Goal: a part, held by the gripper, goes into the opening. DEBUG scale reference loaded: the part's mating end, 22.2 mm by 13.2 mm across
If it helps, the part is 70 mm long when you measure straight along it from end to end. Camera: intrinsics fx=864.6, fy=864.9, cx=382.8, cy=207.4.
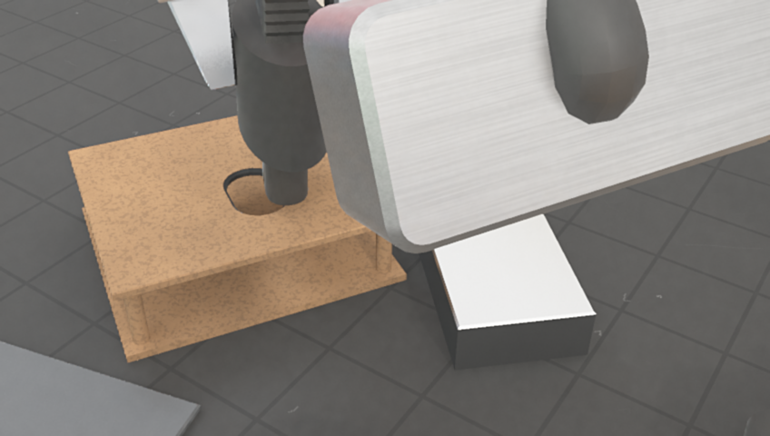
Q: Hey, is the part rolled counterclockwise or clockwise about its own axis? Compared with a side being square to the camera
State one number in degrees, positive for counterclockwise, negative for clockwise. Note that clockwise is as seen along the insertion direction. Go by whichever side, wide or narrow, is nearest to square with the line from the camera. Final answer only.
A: 6

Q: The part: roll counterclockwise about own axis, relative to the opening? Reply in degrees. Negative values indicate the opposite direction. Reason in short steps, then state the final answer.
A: Across its tip, its midline runs from (265, 188) to (305, 185)
Matched to the opening, that would run from (266, 190) to (303, 182)
So it's rolled about 13° clockwise
=> -13

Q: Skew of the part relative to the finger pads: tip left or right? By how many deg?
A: 4° left

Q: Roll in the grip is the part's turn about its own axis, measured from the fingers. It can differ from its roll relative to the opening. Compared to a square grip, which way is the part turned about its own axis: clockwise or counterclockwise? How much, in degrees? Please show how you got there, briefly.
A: Across its tip, its midline runs from (265, 188) to (305, 185)
Square in the fingers, that would run from (266, 190) to (303, 182)
So it's rolled about 13° clockwise
=> 13° clockwise

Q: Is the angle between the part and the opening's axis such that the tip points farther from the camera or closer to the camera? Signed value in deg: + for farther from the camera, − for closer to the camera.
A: -1

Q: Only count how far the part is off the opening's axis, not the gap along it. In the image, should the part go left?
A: Yes

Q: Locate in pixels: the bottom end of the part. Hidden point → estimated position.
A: (285, 186)

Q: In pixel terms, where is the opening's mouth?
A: (255, 190)

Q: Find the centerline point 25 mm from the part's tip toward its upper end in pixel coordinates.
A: (283, 117)

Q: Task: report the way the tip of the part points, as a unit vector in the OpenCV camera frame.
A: [-0.05, 0.82, 0.57]

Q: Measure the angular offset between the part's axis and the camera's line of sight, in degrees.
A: 56

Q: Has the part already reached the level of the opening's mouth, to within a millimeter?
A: yes

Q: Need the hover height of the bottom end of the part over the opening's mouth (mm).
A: 0.8

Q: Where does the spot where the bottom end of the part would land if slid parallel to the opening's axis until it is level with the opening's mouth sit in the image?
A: (285, 188)
